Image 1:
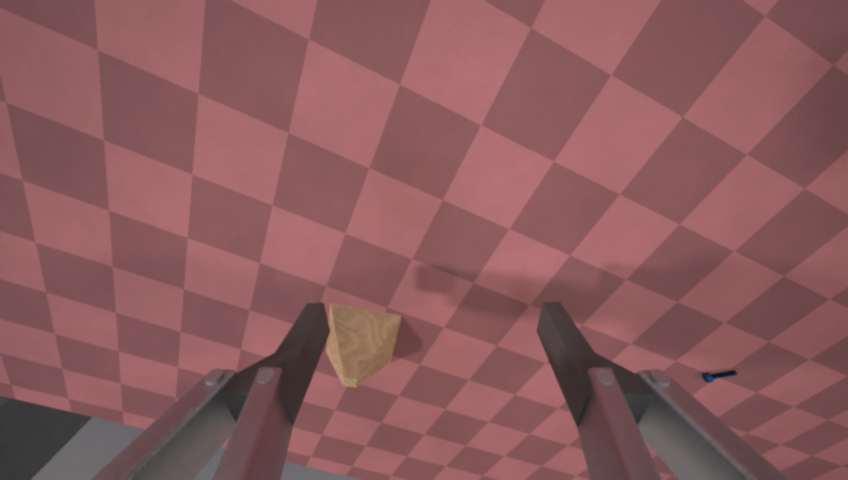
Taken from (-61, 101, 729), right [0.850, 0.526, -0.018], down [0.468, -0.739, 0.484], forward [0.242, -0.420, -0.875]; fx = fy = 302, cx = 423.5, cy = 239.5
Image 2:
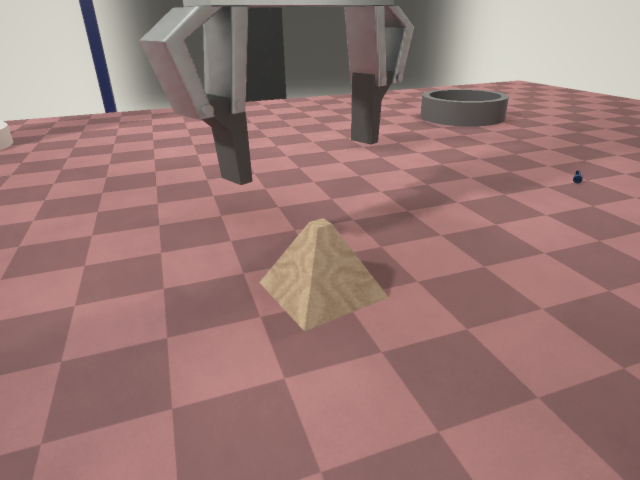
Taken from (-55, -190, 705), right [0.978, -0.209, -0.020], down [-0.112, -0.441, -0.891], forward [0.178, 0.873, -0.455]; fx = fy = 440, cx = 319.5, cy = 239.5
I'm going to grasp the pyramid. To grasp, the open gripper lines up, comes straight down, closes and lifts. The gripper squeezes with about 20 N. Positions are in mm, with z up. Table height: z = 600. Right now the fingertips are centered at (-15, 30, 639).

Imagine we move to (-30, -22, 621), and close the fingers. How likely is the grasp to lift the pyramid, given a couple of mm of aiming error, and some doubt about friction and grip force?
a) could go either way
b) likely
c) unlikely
a

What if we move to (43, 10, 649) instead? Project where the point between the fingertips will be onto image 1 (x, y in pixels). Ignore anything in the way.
(519, 415)

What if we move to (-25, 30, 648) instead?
(410, 324)
